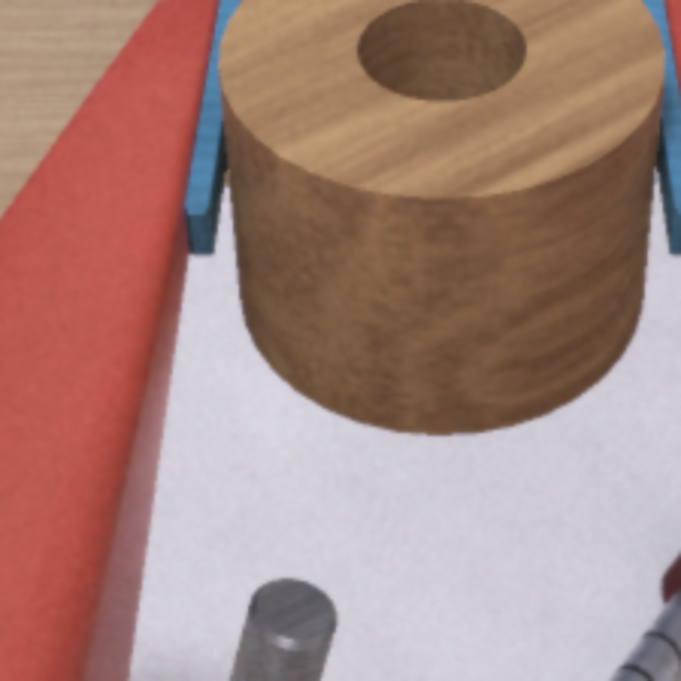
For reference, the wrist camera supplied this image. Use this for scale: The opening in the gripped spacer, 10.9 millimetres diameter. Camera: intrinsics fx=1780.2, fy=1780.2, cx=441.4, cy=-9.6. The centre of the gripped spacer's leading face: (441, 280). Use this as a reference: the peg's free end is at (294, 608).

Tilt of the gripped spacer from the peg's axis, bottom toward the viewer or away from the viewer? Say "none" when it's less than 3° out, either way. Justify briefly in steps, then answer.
If it were straight, the gripped spacer would be seen about 54° from end-on
It's seen about 45° from end-on
Its tail end leans 54 - 45 = 9° toward the viewer, so its bottom points away from the viewer
So: Away
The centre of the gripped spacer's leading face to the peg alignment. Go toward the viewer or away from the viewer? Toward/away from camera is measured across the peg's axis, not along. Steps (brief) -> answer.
Bottom at (441, 280), peg at (294, 608)
Gap along the axis ≈ 31.7 mm
Pushed straight on, it lands at (348, 591)
Its miss has a component of 32.1 px away from the viewer
Scale that way ≈ 9.79 px/mm
Offset = 32.1 / 9.79 = 3.3 mm
So: Toward
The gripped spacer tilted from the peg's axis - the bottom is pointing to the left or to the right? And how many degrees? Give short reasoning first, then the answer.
Bottom at (441, 280)
20 mm back along its center line: (441, 58)
If it were straight, that would be at (512, 44)
The difference has a component of 64.3 px to the left
At about 15.29 px/mm, that's 64.3 / 15.29 = 4.2 mm
Its tail end leans asin(4.2 / 20) = 12° that way, so its bottom points to the right
So: 12° right
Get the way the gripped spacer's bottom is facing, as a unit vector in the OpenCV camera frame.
[0.00, 0.81, 0.58]
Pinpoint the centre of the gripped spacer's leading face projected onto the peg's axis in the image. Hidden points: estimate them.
(384, 293)
